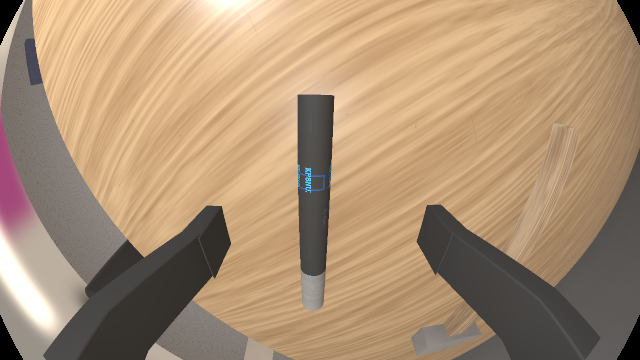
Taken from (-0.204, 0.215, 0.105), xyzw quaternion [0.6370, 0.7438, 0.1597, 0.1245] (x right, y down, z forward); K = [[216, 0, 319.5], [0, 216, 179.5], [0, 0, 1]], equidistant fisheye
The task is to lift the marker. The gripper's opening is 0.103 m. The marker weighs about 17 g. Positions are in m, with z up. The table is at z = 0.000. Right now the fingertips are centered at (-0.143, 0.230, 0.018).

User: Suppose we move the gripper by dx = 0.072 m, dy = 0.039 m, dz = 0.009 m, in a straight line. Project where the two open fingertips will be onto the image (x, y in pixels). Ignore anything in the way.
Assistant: (288, 322) and (427, 310)

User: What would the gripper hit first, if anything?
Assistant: Nothing
